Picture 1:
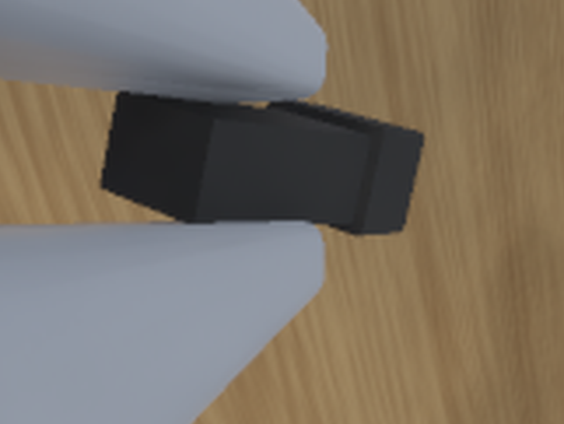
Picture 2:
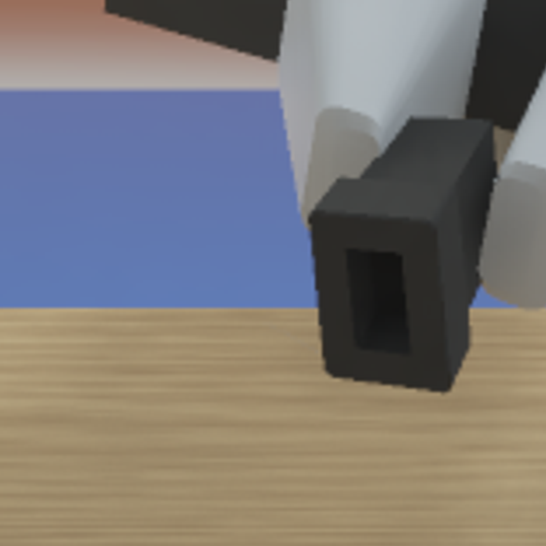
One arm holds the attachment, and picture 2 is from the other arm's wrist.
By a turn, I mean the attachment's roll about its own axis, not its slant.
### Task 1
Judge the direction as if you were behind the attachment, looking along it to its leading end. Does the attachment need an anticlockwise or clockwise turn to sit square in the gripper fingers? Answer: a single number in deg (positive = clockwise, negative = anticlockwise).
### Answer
-14.8
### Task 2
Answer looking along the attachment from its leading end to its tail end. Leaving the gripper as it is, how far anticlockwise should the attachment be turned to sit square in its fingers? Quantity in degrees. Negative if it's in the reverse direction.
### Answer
-14.8
